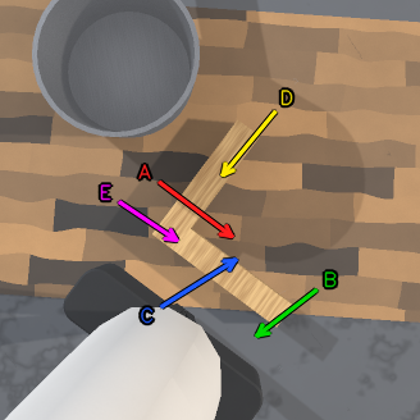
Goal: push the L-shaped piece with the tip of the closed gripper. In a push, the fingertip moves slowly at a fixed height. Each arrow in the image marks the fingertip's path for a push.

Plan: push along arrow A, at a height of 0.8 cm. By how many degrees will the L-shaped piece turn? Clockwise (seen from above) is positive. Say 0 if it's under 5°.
0

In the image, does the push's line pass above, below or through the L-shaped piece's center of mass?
Through it

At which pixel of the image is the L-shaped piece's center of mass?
(219, 228)

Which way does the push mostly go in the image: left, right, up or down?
right

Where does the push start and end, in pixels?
From (160, 182) to (231, 236)
